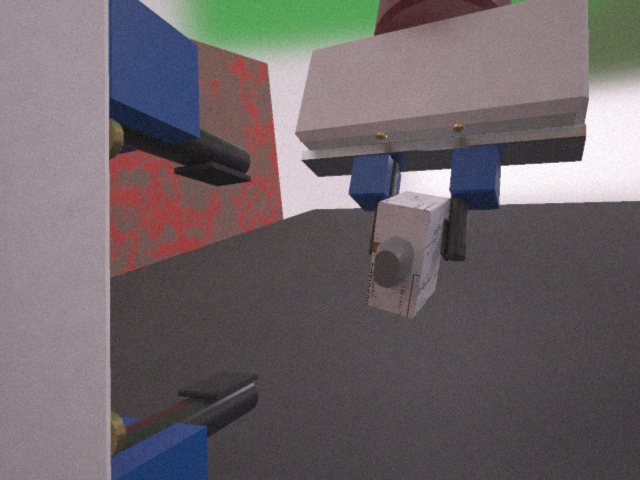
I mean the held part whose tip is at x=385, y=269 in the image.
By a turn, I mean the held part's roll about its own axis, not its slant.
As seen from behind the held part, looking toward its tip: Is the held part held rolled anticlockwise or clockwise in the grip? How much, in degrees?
Anticlockwise, 11°
